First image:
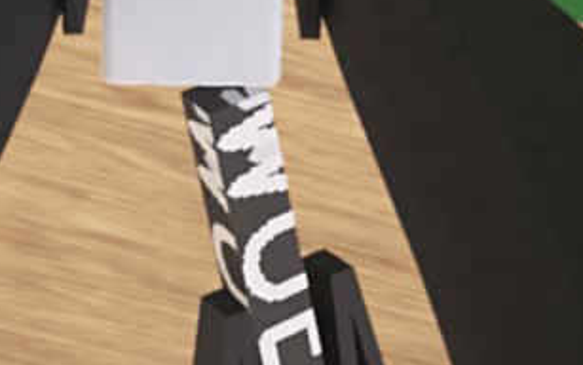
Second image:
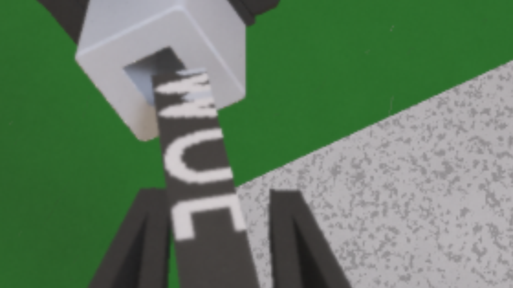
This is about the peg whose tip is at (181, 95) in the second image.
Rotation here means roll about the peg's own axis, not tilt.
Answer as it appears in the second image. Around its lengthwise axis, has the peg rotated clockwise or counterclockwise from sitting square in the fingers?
Counterclockwise
